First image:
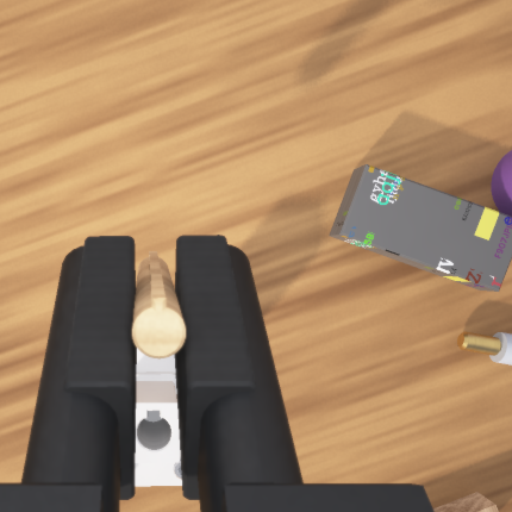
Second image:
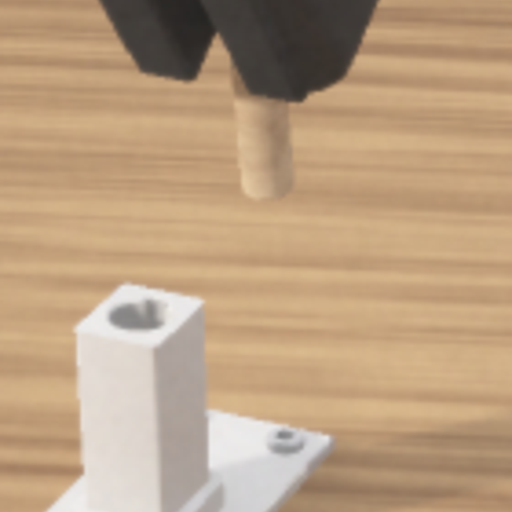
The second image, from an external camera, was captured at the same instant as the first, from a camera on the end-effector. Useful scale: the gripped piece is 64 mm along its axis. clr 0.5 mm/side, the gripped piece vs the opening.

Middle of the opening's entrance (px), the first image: [154, 433]
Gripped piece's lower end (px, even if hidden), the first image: [153, 271]
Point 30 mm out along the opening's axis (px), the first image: [156, 474]
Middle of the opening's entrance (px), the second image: [140, 314]
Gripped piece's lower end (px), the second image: [268, 188]
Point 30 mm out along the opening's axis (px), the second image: [131, 116]
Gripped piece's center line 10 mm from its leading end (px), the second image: [263, 130]
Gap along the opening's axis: 1 mm
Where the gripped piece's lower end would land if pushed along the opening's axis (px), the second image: [269, 197]
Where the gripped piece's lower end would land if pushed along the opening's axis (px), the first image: [153, 271]

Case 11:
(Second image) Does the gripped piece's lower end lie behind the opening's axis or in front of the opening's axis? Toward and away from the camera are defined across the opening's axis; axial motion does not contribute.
Behind

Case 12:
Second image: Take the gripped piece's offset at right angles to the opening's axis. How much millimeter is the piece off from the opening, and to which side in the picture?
19 mm to the right

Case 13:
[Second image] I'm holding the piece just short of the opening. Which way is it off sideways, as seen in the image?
Right.

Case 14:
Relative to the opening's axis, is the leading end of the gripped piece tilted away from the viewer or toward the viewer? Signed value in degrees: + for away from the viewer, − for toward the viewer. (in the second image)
6

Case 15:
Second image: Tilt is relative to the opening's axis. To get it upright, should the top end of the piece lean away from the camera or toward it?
away

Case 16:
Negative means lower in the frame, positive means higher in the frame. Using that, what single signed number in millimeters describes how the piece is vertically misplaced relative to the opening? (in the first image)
+40 mm

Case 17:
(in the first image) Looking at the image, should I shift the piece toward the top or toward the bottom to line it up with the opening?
Shift it toward the bottom of the image.

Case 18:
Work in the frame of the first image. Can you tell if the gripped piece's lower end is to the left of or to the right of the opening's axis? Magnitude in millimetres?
0 mm
